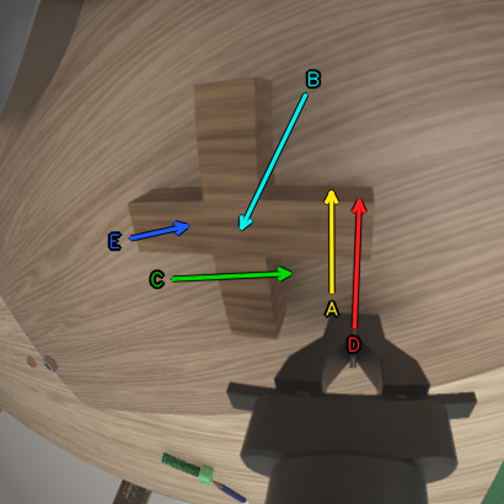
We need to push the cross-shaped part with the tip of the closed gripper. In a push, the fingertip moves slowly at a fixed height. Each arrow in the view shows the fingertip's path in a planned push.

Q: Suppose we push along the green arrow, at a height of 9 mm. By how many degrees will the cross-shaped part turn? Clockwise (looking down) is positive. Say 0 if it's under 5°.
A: -34
